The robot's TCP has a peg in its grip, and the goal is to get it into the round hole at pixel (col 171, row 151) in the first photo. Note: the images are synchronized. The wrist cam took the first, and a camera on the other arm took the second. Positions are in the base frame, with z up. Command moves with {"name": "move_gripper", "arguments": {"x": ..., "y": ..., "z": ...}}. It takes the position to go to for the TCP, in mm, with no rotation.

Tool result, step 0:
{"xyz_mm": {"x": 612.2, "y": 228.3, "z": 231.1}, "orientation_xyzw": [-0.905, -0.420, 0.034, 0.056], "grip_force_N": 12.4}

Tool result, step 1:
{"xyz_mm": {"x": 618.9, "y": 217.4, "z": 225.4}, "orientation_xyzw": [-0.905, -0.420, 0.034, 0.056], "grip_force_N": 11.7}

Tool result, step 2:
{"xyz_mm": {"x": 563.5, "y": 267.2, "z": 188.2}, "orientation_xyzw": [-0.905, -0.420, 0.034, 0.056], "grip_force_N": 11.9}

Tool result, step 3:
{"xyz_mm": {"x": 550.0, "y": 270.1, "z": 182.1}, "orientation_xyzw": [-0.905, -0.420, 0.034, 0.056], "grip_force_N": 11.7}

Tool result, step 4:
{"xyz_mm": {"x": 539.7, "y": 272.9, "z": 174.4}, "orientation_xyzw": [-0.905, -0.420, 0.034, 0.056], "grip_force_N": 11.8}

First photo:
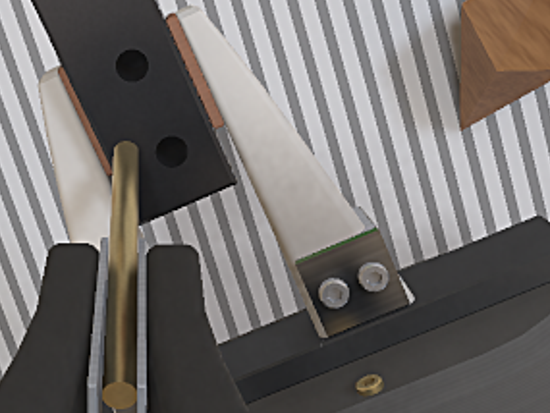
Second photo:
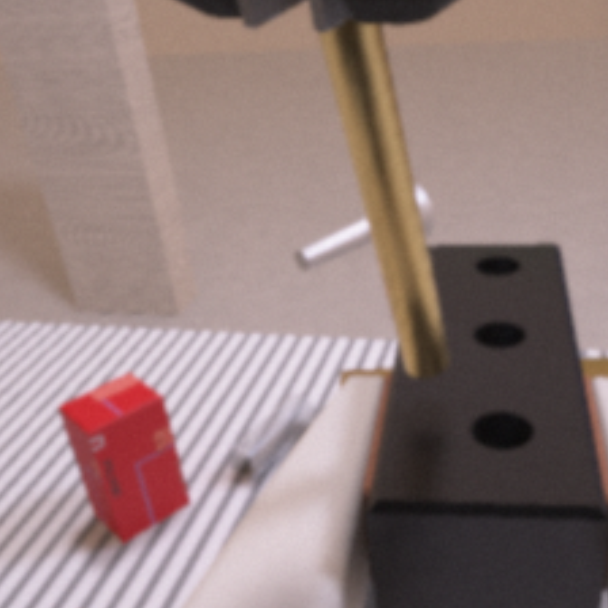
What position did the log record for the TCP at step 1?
{"x": 618.9, "y": 217.4, "z": 225.4}

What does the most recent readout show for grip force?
11.8 N

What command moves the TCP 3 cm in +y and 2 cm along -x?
{"name": "move_gripper", "arguments": {"x": 519.7, "y": 302.9, "z": 174.4}}
